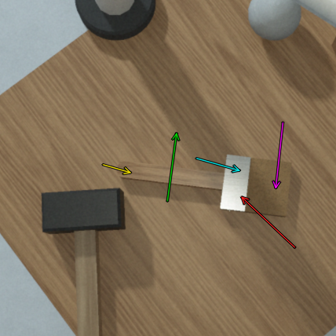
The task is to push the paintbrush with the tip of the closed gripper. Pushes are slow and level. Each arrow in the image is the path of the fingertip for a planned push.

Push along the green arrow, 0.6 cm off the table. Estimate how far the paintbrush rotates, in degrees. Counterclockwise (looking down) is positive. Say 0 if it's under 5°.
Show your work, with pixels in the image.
The push goes from (167, 201) to (176, 133).
In the image, it goes mostly up.
The center of mass is at (224, 182).
The push's line passes left of the center of mass.
Pushing up, left of the center of mass, turns it clockwise.
Answer: -34
